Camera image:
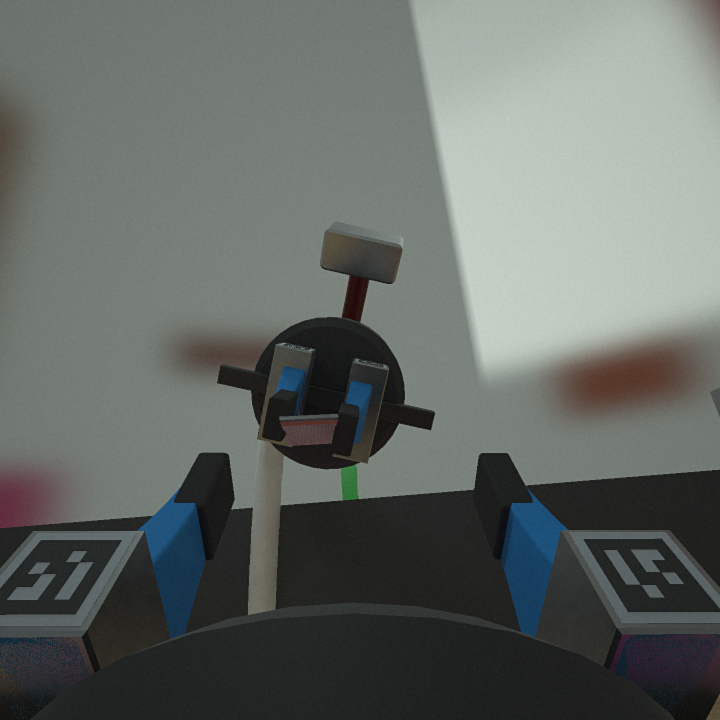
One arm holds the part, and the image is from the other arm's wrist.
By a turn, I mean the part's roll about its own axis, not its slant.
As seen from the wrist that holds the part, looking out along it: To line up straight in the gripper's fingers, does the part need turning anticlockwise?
Yes
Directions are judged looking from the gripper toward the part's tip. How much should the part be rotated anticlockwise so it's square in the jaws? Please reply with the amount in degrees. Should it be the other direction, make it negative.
16
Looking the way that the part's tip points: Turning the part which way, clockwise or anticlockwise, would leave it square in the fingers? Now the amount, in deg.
Anticlockwise, 16 degrees
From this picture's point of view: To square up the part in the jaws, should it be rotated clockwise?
Yes
